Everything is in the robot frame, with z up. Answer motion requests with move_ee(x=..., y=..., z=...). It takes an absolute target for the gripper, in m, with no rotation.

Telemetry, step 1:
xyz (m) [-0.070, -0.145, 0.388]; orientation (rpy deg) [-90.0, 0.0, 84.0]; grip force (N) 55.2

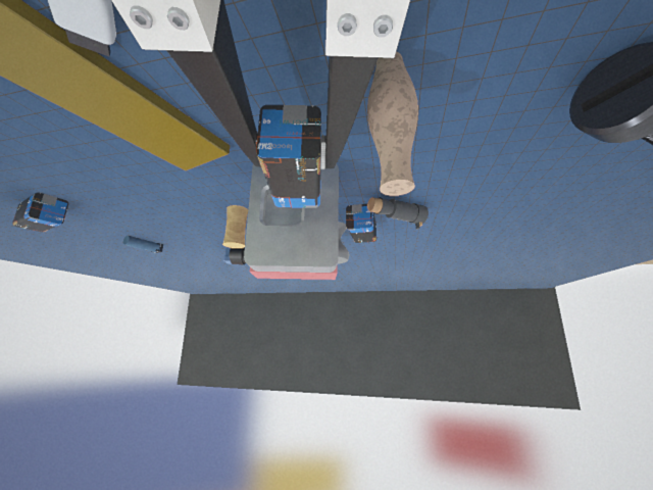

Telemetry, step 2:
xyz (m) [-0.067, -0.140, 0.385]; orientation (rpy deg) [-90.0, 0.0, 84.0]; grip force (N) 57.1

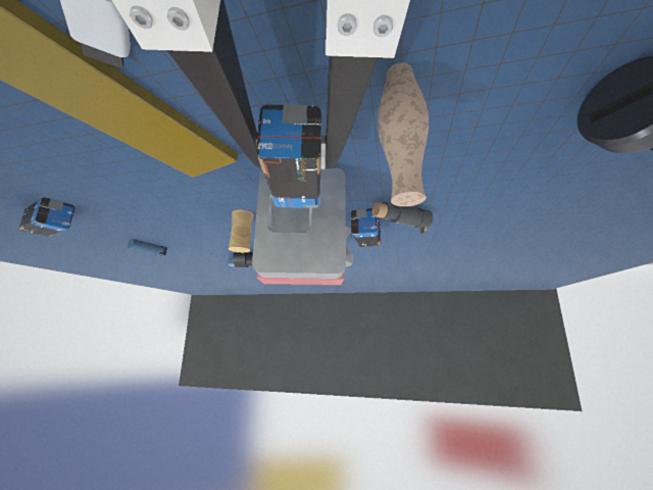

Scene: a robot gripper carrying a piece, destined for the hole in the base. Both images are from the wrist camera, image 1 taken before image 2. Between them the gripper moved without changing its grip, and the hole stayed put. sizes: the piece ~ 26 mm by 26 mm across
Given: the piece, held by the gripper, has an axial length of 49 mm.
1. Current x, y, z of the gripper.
[-0.067, -0.140, 0.385]
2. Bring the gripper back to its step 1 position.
move_ee(x=-0.070, y=-0.145, z=0.388)
